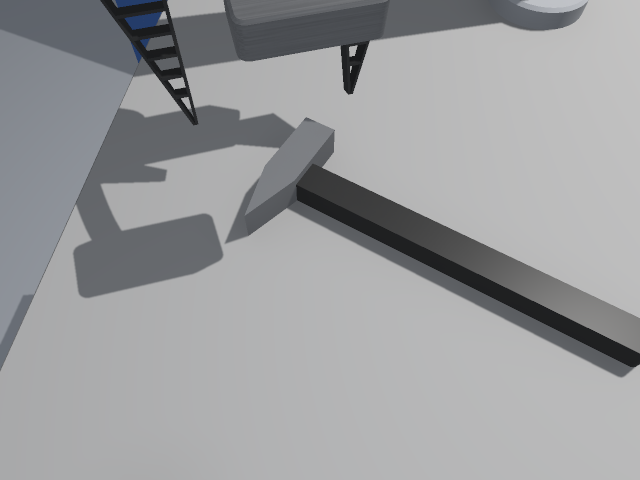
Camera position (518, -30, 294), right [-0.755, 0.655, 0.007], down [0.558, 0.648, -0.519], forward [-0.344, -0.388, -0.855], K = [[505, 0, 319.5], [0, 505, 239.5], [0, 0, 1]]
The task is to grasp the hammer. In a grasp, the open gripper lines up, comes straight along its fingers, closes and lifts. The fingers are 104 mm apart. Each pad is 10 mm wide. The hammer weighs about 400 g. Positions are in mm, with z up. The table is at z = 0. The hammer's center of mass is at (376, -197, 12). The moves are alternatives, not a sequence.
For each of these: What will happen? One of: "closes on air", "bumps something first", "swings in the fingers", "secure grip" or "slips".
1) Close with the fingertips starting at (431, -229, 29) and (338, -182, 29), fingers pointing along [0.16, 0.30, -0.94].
closes on air
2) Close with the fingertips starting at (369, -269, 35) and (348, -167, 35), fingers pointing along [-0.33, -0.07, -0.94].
closes on air
